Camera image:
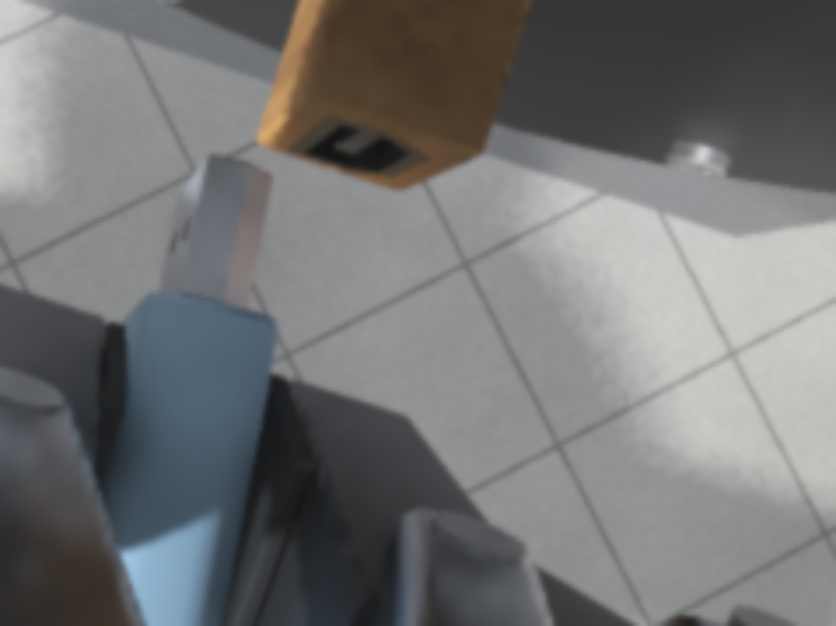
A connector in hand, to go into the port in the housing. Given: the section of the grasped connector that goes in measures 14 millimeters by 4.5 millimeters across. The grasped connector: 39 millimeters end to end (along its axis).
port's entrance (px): (357, 151)
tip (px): (226, 180)
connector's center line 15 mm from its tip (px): (180, 406)
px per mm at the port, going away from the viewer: 2.8
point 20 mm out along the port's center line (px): (267, 443)
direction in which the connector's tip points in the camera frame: [0.20, -0.97, 0.16]
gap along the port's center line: 4.6 mm
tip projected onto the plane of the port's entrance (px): (247, 114)
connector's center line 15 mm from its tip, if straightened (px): (156, 400)
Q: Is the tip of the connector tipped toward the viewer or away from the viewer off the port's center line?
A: away
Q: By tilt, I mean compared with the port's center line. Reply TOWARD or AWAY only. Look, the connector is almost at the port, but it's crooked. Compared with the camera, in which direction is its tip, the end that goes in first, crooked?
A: AWAY
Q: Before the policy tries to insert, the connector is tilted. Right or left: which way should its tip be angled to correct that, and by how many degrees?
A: Right, 6 degrees
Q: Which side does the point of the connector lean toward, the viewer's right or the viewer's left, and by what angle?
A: The viewer's left, 6°
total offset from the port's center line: 7.7 mm
